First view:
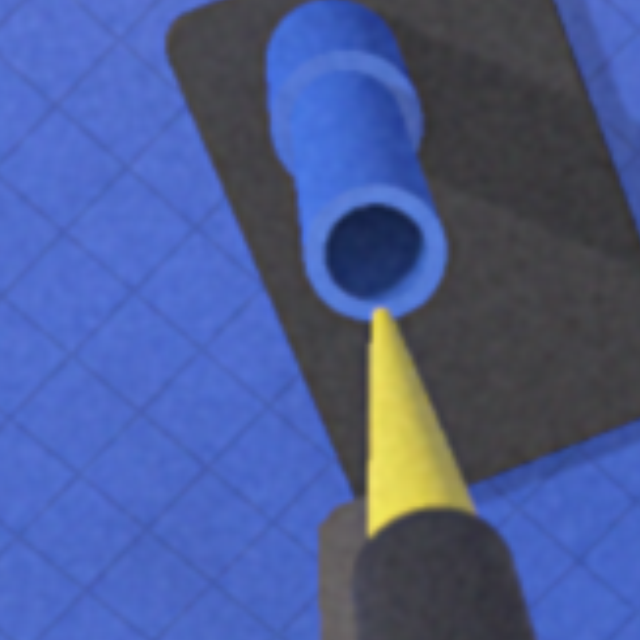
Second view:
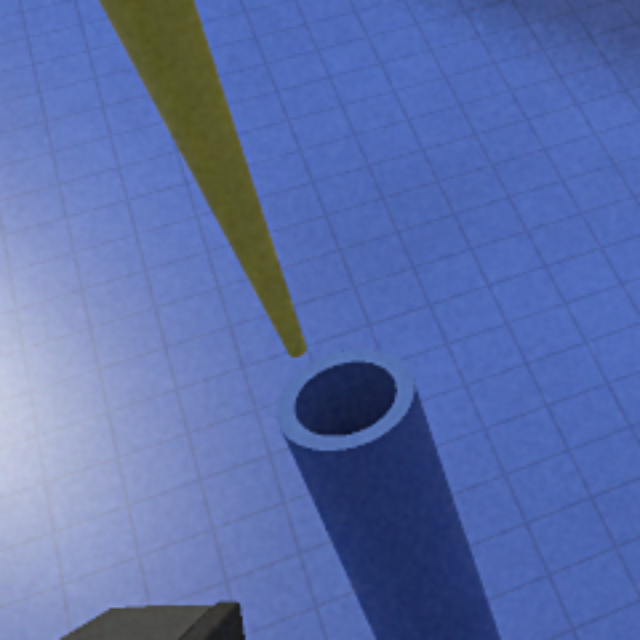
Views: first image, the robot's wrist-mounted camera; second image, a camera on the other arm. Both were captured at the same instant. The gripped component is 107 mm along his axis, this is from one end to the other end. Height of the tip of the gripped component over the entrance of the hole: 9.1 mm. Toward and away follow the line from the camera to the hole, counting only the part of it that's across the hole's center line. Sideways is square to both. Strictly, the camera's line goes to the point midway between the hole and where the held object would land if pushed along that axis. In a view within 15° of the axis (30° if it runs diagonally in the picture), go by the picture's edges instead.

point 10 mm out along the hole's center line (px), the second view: (314,318)
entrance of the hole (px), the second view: (345,398)
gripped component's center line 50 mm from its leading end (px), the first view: (429,555)
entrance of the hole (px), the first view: (375,253)
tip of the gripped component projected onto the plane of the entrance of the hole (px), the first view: (375,286)

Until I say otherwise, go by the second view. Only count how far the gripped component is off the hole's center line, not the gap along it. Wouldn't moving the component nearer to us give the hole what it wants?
No

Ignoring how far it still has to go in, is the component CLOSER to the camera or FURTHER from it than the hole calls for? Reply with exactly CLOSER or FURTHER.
CLOSER

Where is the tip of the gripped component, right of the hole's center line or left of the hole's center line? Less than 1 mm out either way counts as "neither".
left

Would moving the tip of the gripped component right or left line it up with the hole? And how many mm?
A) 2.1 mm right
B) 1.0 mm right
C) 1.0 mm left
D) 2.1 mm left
A
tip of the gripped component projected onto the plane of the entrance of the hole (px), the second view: (327,422)
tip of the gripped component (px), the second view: (297,350)

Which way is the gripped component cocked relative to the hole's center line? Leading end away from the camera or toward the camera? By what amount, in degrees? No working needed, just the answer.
away, 0.2°

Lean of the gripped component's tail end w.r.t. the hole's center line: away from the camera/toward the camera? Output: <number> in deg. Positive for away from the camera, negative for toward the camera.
-0.2
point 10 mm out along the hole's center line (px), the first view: (382,284)
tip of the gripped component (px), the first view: (381,316)
